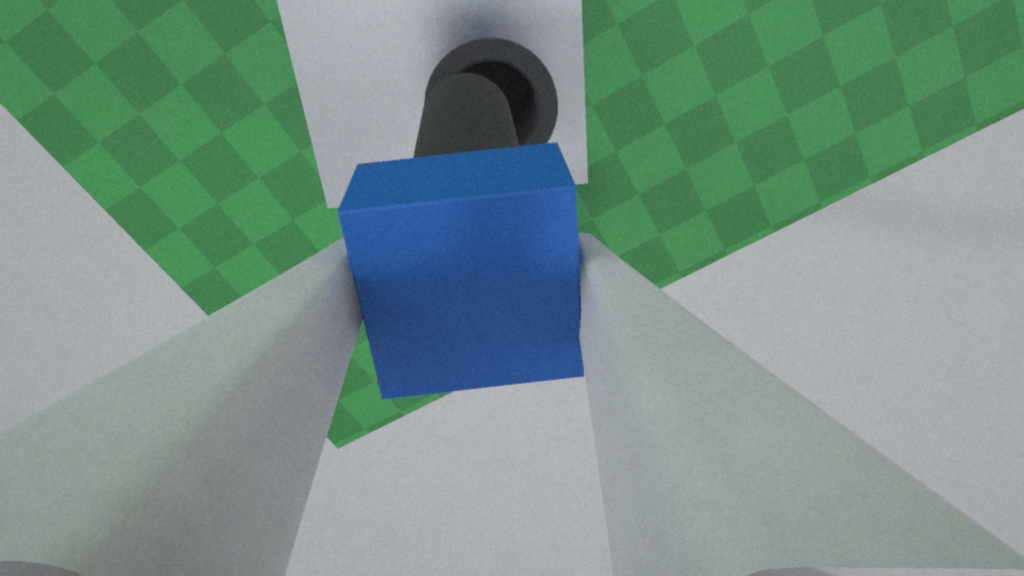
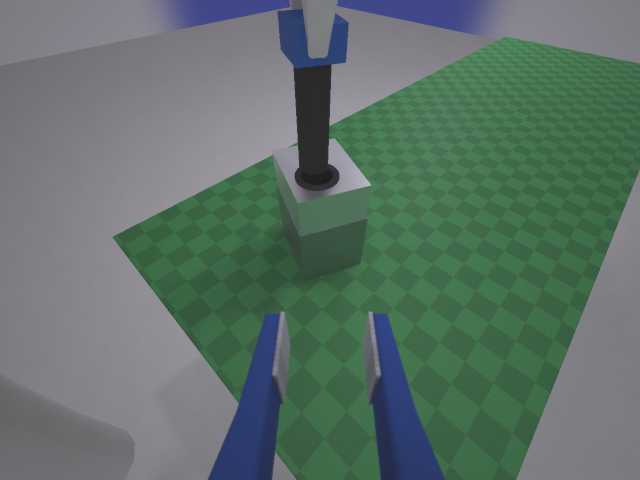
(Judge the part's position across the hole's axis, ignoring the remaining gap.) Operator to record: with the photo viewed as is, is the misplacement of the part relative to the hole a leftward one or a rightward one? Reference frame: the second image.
Leftward
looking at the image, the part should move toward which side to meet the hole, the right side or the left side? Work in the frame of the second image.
the right side
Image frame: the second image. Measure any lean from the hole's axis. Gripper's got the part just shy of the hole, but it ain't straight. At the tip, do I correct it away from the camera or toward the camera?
Toward
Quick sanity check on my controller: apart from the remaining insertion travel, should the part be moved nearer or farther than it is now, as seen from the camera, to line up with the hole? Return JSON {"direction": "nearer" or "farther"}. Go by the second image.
{"direction": "nearer"}
